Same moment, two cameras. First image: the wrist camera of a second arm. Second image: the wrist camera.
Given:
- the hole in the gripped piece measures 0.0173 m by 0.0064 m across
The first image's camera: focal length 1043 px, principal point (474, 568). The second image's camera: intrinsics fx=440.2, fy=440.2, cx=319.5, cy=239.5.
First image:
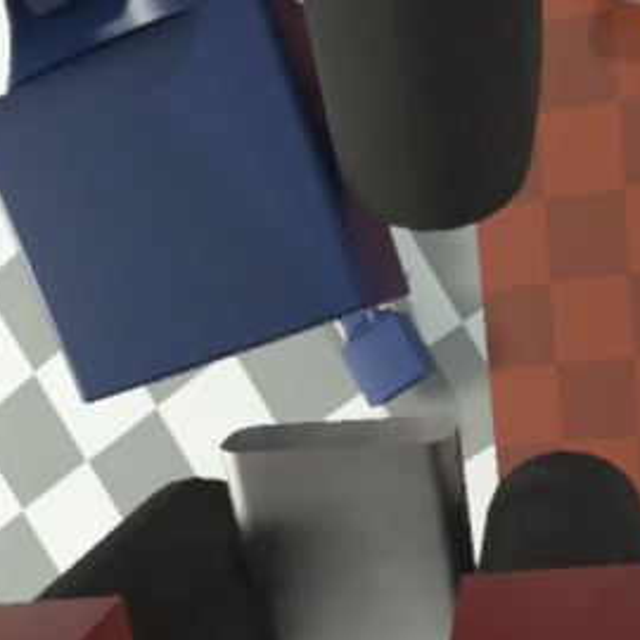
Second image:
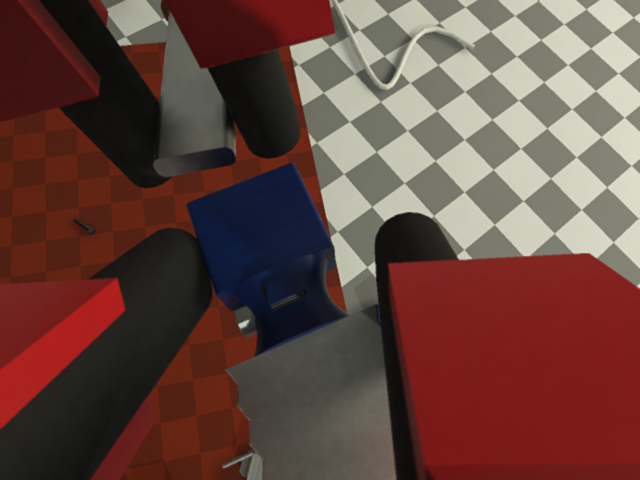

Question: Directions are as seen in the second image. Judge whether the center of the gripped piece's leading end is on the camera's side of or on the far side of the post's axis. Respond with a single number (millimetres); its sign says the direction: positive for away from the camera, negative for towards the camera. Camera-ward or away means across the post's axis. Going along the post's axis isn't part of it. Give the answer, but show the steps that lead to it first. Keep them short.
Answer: The second image: leading end at (246, 196), post at (195, 162)
The first image: leading end at (252, 349), post at (338, 433)
Let g be the gap along the axis, d the offset away from the second image's camera, and s the offset to the right in the second image
s ≈ 10.0 mm
In the second image it looks 6.2 mm out along the axis: 0.7 g + 0.71 d - 0.06 s = 6.2
In the first image it looks 7.0 mm out along the axis: 0.94 g + 0.28 d + 0.19 s = 7.0
Solving: g = 3.6 mm, d = 6.0 mm
Answer: +6.0

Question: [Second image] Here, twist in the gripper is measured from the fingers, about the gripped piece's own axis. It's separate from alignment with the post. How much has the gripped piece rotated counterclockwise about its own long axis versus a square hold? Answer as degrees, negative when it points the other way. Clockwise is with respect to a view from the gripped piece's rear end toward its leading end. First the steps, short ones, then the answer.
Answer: Across its leading end, its midline runs from (194, 216) to (297, 176)
Square in the fingers, that would run from (195, 218) to (296, 174)
So it's rolled about 4° clockwise
Answer: -4

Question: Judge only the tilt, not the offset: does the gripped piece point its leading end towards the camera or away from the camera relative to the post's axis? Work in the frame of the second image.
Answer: towards

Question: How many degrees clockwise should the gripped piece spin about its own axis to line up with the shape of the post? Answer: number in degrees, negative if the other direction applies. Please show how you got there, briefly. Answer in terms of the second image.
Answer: Across its leading end, its midline runs from (194, 216) to (297, 176)
Matched to the post, that would run from (194, 216) to (297, 176)
So it's rolled about 0°
Answer: 0

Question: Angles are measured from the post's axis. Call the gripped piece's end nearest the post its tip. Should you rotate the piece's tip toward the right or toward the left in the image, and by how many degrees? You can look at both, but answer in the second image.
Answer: Toward the right, 16°

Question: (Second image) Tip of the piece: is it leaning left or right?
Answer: Left.
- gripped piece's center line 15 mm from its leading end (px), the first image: (173, 139)
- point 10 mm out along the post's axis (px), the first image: (311, 281)
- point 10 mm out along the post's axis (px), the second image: (194, 200)
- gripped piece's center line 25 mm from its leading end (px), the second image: (289, 303)
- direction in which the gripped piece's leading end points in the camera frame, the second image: [-0.39, -0.83, 0.39]
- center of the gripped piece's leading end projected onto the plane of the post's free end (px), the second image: (245, 183)
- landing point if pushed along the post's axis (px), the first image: (262, 398)
